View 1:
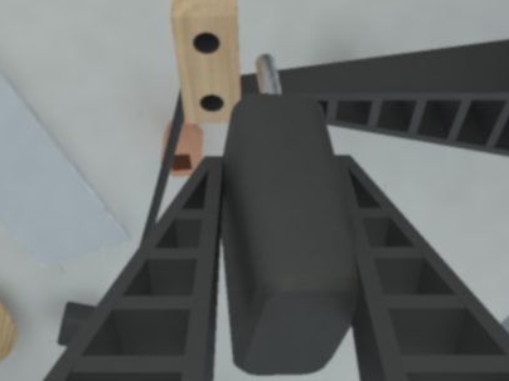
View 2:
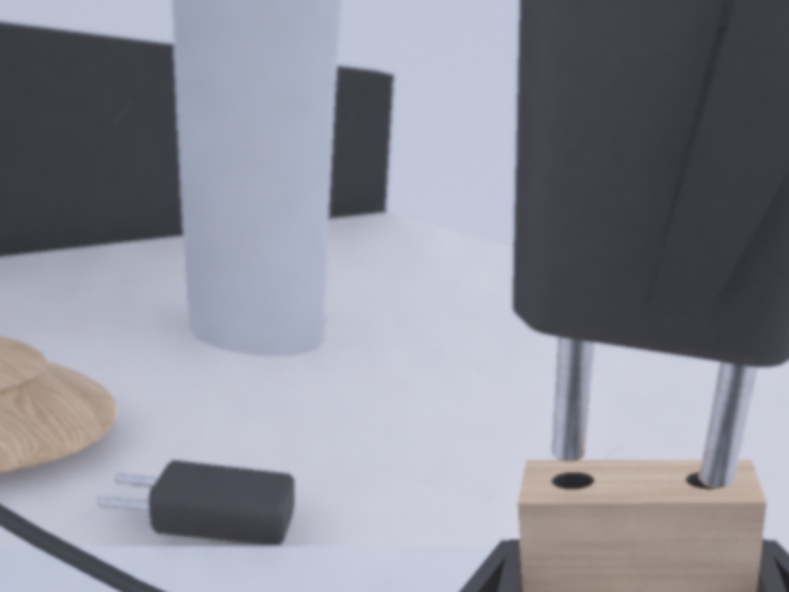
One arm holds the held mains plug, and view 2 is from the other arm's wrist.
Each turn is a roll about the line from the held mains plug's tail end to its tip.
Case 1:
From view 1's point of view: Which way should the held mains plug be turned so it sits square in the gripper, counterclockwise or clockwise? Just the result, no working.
counterclockwise

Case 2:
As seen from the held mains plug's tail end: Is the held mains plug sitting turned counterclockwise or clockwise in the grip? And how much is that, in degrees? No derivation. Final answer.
11 degrees clockwise

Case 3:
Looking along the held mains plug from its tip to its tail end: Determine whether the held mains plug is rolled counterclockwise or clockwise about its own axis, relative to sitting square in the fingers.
counterclockwise
